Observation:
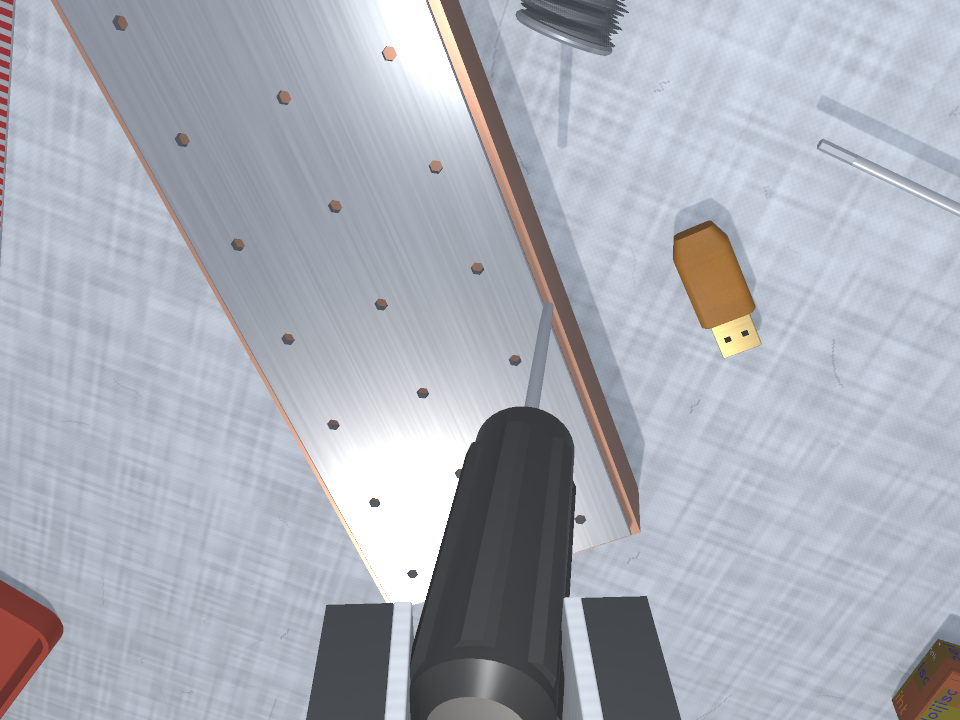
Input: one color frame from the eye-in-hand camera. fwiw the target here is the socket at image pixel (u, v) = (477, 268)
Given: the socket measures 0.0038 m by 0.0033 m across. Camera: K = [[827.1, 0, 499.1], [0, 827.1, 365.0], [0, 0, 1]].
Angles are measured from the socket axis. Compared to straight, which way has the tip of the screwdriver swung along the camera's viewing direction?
Toward the camera
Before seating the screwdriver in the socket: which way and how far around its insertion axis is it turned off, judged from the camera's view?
clockwise 22°
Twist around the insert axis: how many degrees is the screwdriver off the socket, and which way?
22°, clockwise
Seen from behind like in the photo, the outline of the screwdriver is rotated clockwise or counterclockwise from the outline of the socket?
clockwise
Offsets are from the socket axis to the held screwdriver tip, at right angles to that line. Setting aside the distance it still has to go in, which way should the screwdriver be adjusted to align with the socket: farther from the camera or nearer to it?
Nearer
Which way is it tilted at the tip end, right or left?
right
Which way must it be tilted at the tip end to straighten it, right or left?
left
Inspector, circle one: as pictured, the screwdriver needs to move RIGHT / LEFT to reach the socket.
Left
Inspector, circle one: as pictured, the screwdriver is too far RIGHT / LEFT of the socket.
Right
